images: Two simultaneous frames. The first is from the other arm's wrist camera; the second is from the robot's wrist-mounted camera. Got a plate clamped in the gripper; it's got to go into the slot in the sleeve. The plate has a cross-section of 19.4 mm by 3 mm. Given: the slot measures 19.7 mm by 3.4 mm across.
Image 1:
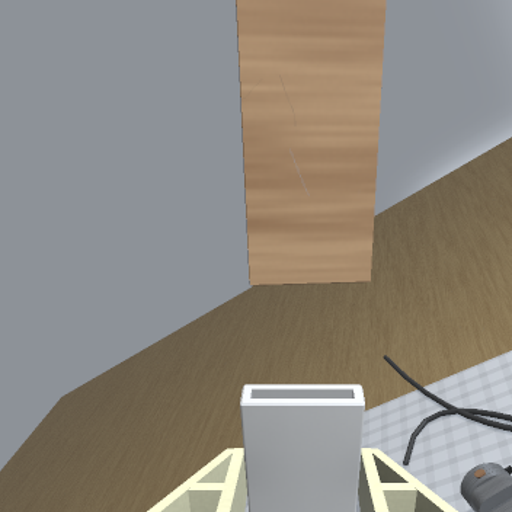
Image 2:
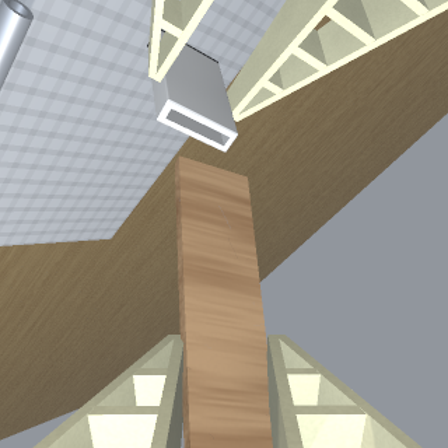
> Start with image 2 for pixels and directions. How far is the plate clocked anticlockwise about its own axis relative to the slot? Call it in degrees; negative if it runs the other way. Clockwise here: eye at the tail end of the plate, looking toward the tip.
8
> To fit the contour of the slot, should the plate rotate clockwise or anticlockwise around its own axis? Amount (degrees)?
Clockwise, 8°
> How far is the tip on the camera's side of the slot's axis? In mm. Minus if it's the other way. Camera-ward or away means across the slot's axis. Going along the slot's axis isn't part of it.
3.1
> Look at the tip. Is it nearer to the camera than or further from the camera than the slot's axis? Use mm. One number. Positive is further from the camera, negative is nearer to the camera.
-3.1
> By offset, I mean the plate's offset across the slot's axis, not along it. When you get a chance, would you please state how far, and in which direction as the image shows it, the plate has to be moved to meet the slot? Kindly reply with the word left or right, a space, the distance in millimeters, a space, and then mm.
left 1.2 mm
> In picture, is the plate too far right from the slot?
Yes
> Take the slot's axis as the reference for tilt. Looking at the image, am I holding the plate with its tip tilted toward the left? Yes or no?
No
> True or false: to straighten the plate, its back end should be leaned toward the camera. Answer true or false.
true
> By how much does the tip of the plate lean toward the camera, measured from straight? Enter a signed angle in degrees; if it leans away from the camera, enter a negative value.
7°
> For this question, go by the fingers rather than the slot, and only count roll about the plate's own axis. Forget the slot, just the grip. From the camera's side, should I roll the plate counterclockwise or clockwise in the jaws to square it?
counterclockwise
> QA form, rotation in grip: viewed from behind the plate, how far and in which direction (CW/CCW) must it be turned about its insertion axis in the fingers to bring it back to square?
27° CCW
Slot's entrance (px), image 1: (302, 393)
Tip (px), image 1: (309, 282)
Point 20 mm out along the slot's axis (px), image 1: (302, 293)
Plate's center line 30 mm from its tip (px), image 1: (310, 56)
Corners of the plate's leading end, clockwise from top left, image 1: (249, 282), (366, 278), (370, 282), (250, 286)
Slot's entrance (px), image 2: (198, 128)
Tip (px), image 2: (211, 170)
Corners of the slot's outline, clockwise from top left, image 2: (171, 108), (230, 137), (224, 146), (165, 118)
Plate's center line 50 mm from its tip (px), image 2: (225, 345)
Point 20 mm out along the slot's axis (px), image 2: (208, 173)
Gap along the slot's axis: 23.0 mm
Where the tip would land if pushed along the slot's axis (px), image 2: (200, 117)
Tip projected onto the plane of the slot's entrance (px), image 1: (308, 402)
